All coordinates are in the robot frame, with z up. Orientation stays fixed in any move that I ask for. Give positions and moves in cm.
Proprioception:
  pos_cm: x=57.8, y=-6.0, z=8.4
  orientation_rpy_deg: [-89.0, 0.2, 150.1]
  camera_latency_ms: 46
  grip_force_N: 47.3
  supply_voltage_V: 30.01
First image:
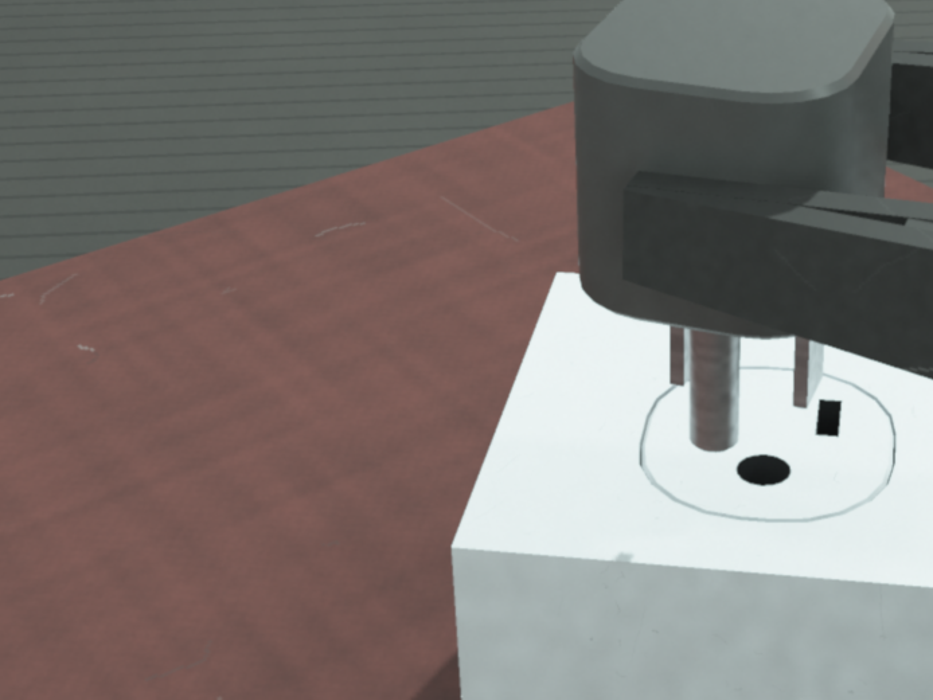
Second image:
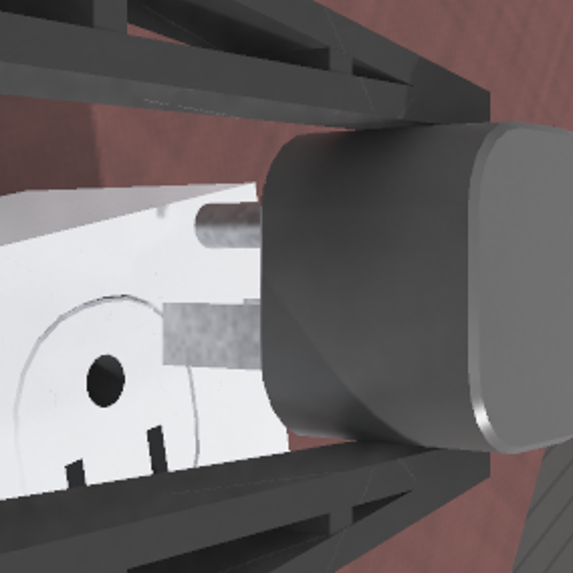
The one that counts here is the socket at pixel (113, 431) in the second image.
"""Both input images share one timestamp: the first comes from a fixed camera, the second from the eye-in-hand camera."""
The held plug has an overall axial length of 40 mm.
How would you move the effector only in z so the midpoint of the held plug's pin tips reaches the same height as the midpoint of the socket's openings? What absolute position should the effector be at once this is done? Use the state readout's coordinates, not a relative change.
x=57.8, y=-6.0, z=7.0
